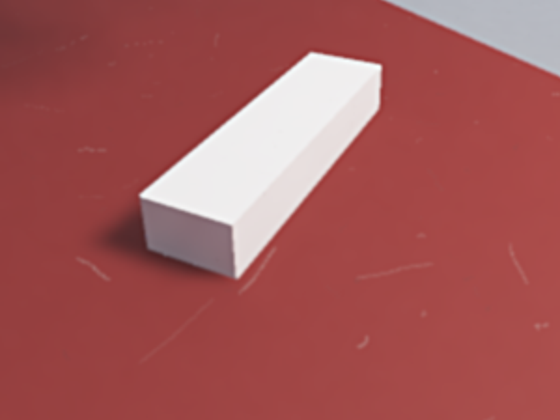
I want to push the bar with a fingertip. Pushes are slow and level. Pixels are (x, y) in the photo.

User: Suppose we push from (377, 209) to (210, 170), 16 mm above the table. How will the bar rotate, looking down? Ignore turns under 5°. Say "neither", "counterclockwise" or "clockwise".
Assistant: clockwise
